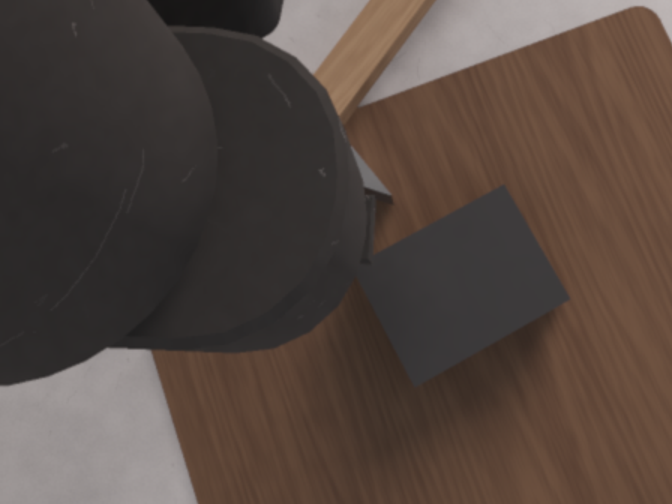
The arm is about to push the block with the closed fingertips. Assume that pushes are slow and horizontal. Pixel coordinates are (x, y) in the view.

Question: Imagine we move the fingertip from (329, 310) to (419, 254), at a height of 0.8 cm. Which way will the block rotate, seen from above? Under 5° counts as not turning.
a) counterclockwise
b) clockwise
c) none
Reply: b
